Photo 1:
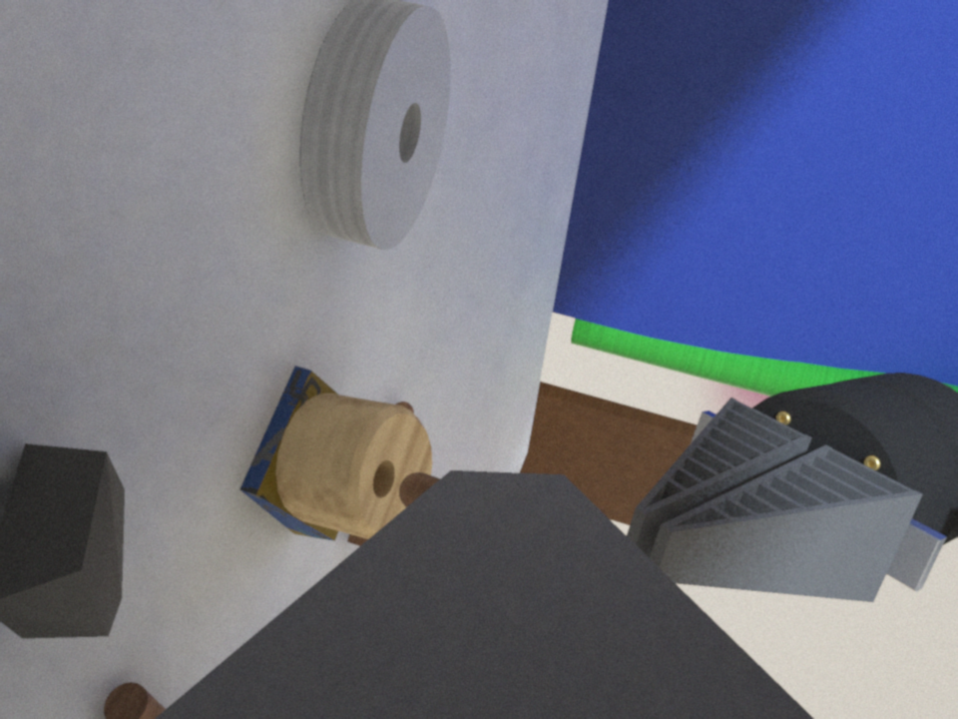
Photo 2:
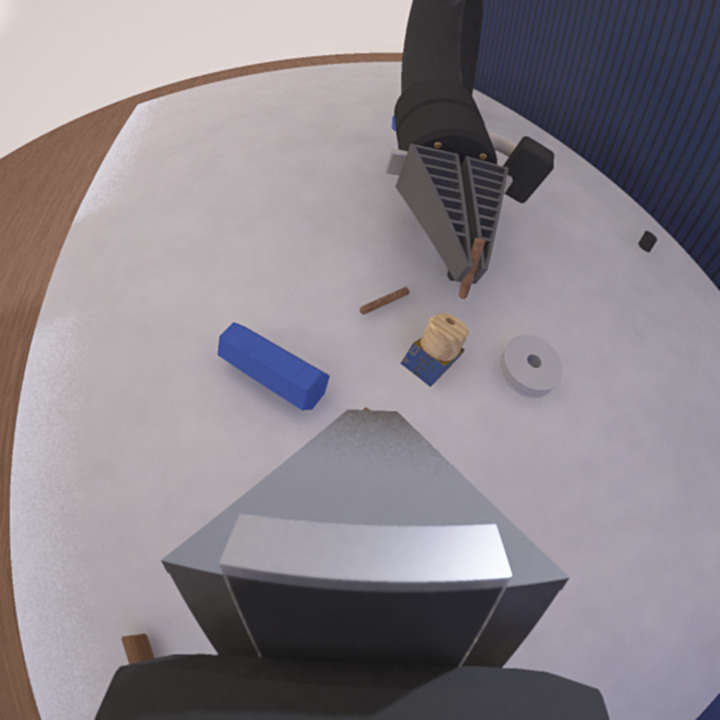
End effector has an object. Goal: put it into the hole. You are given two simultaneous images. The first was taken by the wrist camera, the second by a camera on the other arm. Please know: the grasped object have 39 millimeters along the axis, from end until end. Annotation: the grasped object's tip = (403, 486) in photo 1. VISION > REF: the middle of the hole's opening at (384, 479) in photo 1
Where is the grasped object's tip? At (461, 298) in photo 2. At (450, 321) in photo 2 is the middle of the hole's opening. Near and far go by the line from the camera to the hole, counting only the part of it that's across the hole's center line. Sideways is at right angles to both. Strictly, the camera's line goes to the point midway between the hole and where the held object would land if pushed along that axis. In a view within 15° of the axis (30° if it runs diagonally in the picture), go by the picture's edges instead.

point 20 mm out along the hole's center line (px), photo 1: (485, 501)
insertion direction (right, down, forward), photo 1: [-0.88, -0.12, 0.46]
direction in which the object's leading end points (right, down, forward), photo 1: [-0.83, -0.22, 0.51]
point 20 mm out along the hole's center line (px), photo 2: (463, 294)
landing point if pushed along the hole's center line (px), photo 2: (454, 312)
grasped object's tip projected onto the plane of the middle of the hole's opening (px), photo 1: (345, 472)

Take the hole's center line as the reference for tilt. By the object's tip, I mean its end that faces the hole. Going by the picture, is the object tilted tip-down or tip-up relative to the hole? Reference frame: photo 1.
tip-up

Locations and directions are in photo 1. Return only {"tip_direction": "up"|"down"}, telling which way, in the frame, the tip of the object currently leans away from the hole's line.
{"tip_direction": "up"}

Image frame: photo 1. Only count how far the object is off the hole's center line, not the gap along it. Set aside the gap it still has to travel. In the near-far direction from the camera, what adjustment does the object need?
Move it farther from the camera.

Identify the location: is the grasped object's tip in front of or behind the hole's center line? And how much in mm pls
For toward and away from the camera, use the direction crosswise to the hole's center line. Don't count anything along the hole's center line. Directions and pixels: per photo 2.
behind, 11.9 mm

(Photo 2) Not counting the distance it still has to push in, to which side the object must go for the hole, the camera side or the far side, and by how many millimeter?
To the camera side, 11.9 mm.
